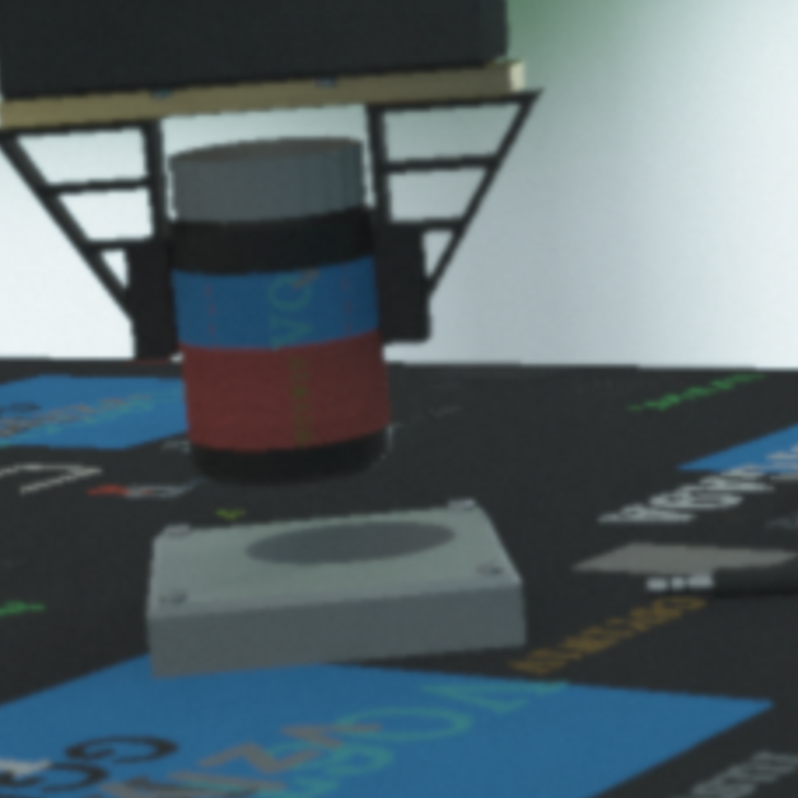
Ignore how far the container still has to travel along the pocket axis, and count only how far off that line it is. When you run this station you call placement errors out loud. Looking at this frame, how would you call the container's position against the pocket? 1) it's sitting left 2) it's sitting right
1

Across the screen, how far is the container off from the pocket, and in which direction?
10.9 mm to the left

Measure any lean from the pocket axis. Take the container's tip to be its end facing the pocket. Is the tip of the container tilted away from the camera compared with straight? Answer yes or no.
yes

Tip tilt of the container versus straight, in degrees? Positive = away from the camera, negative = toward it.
+3°

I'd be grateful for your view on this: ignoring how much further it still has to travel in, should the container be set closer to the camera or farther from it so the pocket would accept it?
farther
